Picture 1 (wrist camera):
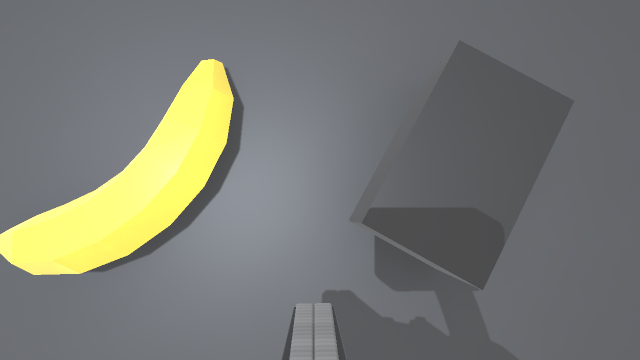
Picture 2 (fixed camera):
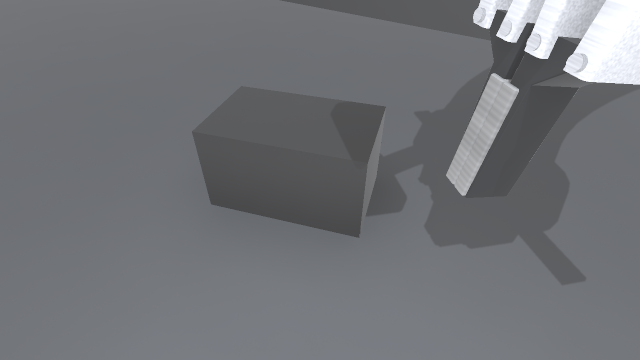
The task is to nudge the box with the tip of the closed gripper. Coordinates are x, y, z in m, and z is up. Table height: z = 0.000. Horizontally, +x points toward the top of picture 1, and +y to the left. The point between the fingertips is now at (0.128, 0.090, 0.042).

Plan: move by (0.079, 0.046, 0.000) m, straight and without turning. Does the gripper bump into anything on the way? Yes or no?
No
